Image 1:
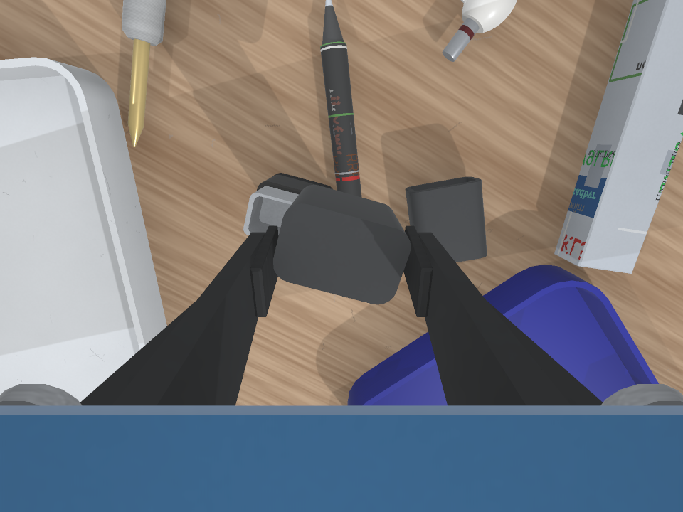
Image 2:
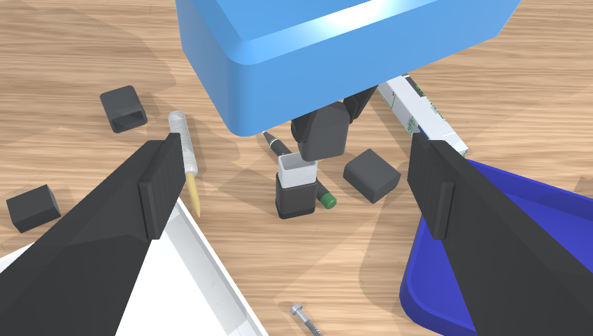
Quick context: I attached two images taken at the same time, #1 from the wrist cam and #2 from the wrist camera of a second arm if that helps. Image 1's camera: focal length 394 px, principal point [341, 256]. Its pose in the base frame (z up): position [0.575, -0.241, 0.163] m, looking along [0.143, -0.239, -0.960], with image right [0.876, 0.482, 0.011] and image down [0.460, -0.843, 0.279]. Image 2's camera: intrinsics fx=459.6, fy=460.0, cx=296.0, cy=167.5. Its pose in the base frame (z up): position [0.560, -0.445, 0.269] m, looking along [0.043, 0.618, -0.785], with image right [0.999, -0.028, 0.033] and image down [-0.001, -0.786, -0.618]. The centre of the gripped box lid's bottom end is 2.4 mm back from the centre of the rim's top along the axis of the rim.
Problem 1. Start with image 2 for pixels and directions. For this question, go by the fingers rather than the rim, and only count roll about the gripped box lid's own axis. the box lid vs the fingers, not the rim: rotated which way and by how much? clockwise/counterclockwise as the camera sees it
clockwise, 15°
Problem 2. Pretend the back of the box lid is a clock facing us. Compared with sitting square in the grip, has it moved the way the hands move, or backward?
It has moved the way the hands move, 15°.
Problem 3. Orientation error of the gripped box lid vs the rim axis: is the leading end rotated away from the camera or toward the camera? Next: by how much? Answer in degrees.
2° away
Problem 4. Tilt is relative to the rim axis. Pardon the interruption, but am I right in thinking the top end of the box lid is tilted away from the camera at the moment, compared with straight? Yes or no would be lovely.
No
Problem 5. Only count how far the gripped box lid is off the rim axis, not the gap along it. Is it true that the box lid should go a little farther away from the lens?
No
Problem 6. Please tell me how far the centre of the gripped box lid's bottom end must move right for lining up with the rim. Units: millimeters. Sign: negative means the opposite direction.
-13
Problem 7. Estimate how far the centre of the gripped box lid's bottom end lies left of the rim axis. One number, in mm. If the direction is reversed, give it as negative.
-13
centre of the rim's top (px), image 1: [285, 222]
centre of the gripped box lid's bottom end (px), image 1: [342, 224]
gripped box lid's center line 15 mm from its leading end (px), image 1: [342, 237]
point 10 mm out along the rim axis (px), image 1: [280, 230]
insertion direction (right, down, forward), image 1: [-0.01, -0.28, 0.96]
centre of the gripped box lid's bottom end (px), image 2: [320, 148]
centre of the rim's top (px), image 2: [297, 160]
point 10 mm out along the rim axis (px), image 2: [298, 149]
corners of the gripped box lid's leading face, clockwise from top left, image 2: [296, 141], [337, 133], [346, 154], [303, 163]
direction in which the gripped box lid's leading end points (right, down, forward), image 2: [-0.02, 0.59, 0.80]
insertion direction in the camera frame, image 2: [-0.03, 0.62, 0.79]
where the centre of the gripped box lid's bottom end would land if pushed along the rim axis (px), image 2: [320, 150]
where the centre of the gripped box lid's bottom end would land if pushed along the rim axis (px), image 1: [342, 222]
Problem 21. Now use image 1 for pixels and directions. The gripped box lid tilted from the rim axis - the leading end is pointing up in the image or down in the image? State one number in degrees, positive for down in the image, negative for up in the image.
-1
